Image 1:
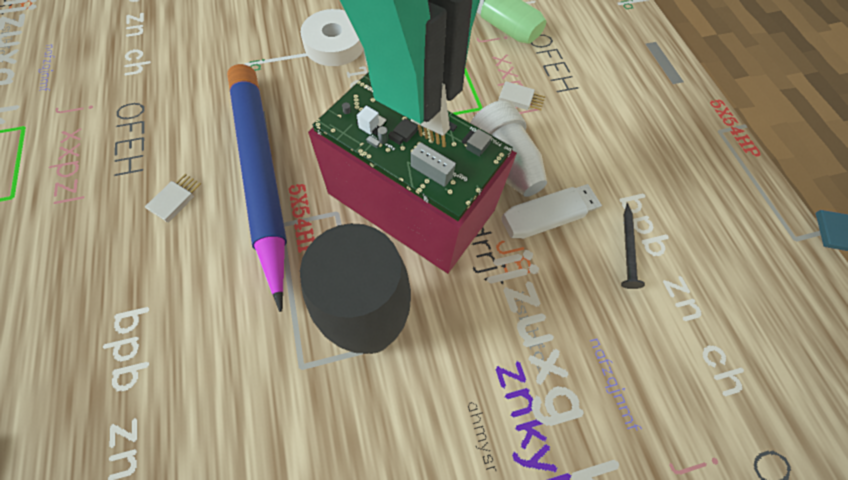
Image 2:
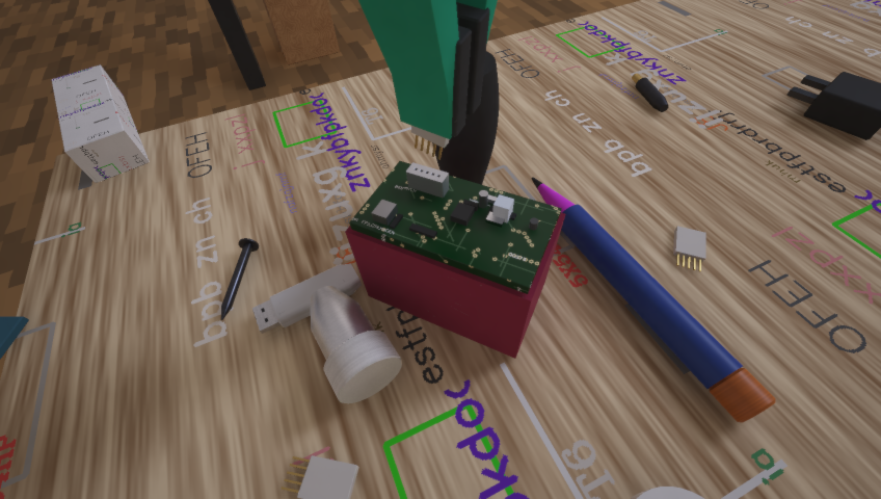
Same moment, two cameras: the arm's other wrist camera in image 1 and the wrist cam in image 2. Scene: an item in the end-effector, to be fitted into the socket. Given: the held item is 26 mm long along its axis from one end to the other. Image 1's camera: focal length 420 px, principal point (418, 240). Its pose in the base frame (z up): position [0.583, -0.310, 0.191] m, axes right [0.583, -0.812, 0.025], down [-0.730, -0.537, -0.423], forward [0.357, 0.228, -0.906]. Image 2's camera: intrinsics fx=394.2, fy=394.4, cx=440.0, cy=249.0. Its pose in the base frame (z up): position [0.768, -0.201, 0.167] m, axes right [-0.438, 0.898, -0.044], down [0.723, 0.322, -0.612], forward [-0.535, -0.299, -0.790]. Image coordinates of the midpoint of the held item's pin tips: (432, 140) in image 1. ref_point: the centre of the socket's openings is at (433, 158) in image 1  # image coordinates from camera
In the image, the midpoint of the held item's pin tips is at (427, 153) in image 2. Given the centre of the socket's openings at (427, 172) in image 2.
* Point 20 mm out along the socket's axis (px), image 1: (436, 121)
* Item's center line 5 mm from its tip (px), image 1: (430, 130)
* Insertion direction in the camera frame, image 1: [-0.03, 0.42, 0.91]
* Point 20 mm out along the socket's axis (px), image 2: (423, 129)
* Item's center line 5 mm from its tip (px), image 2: (428, 143)
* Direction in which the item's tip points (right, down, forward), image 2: [-0.14, 0.55, 0.82]
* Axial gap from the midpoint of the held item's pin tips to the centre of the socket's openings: 9.7 mm
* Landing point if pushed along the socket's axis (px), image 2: (429, 172)
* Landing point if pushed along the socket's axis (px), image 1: (431, 157)
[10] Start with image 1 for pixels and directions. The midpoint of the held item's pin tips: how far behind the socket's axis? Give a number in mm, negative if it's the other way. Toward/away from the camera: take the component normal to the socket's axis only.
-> 0.4
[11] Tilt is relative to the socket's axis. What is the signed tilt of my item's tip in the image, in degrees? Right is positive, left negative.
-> 10°
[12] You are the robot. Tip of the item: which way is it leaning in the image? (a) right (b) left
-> a
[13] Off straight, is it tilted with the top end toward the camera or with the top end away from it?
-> Top away
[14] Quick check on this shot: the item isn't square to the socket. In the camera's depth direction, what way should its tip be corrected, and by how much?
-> Away from the camera, 5°
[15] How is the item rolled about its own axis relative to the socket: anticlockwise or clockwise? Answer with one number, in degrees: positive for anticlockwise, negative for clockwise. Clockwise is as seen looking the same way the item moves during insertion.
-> -2
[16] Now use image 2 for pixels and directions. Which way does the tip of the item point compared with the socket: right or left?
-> Left
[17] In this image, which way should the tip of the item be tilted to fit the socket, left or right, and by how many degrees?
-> Right, 10 degrees
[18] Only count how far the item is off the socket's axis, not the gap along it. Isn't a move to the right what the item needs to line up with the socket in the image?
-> No
